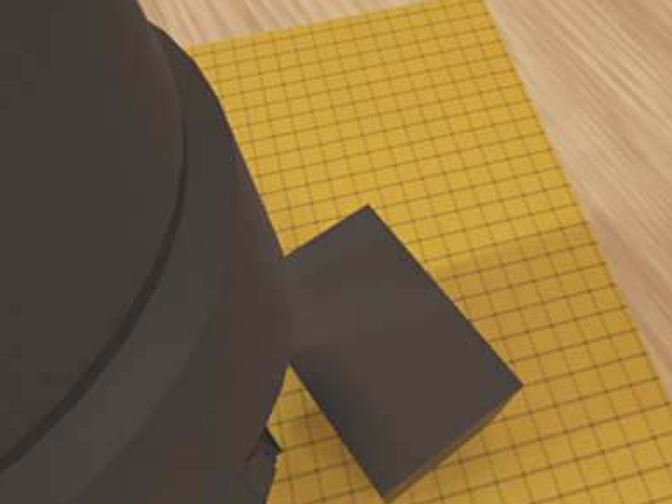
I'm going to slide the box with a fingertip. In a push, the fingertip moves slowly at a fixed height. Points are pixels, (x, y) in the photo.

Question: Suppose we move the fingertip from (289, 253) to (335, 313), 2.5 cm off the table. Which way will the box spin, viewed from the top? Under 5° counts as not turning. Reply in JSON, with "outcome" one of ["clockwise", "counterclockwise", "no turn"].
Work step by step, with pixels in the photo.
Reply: In the photo, it goes mostly down.
The center of mass is at (378, 366). Projected to the push's height, it's at (379, 373).
The push's line passes through the center of mass.
Pushing down, through the center of mass, slides it with almost no turn.
Answer: {"outcome": "no turn"}
